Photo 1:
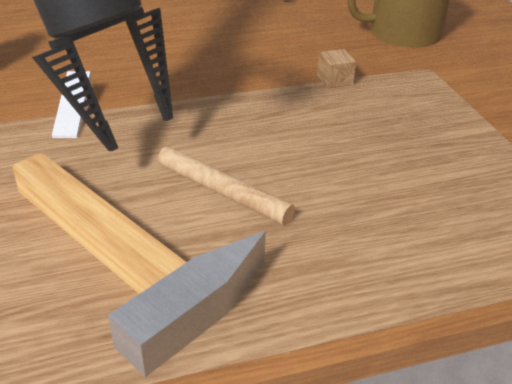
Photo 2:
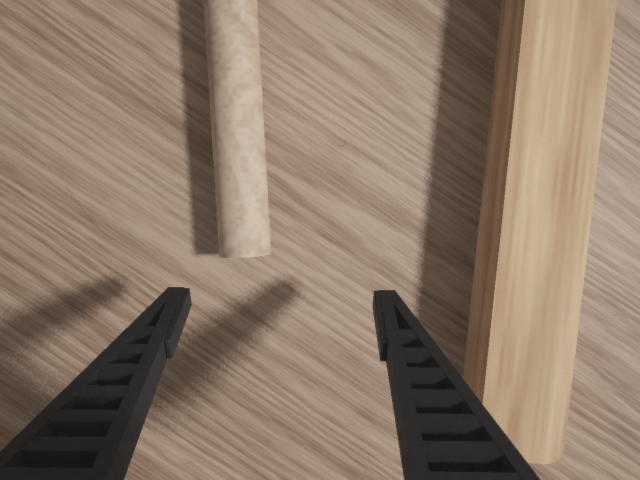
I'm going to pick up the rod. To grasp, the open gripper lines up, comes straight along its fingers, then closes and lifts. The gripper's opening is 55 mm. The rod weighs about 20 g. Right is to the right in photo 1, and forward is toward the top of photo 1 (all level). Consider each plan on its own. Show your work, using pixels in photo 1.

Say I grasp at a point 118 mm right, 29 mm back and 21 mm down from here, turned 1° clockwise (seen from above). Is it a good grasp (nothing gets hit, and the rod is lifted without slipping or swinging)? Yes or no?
Open fingertips: (260, 193) and (302, 163)
Their height above the table: 13 mm
Way in: a finger hits the rod at (250, 188).
Answer: No

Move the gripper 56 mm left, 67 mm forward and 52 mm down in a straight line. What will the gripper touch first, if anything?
Path of the gripper's tip: (142, 134) to (99, 140)
Height above the table: 34 mm to -18 mm
After 64 mm, a finger hits the table at (138, 124).
Answer: The table

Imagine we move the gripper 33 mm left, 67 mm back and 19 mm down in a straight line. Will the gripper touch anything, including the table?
Path of the gripper's tip: (142, 134) to (89, 201)
Height above the table: 34 mm to 15 mm
After 37 mm, a finger hits the hammer at (82, 183).
Answer: Yes

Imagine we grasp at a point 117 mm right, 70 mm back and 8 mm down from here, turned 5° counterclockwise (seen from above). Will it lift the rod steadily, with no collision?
Open fingertips: (262, 214) and (301, 177)
Their height above the table: 27 mm
Way in: clear.
Between the pads: nothing. They close 8 mm short of it.
Answer: No

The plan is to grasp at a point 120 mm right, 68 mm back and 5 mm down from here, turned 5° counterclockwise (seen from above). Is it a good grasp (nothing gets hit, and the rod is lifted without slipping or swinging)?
Open fingertips: (266, 210) and (304, 174)
Their height above the table: 29 mm
Way in: clear.
Between the pads: nothing. They close 11 mm short of it.
Answer: No

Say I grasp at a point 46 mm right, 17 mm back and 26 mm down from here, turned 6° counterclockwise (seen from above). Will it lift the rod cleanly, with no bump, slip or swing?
Open fingertips: (175, 187) and (215, 156)
Their height above the table: 9 mm
Way in: clear.
The fingers overlap it by 12 mm from their tips.
Width at the pads: 17 mm
Once gripped, the pads press on it head-on.
Weight: about 20 g
Center of mass: (223, 183)
The pads can hold that.
Answer: Yes
